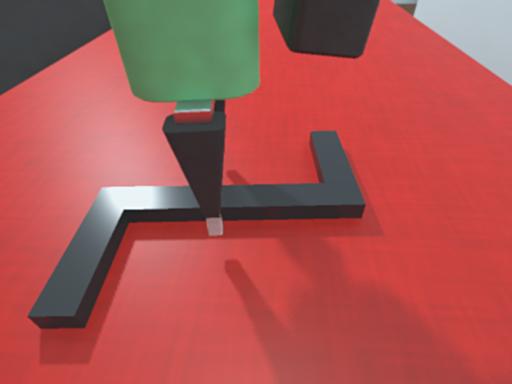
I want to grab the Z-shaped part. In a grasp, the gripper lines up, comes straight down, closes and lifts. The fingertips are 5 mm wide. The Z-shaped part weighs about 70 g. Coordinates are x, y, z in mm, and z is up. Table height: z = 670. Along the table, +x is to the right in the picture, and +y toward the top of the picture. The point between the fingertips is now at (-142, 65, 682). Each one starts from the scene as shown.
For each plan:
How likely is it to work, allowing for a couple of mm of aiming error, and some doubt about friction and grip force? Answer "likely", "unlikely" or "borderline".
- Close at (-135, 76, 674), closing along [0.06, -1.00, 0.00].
likely
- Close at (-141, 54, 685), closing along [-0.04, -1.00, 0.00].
unlikely
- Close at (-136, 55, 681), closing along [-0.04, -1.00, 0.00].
borderline
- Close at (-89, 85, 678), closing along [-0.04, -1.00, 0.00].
unlikely
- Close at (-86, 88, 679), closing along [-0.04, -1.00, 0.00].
unlikely
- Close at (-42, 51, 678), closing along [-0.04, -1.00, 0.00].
unlikely
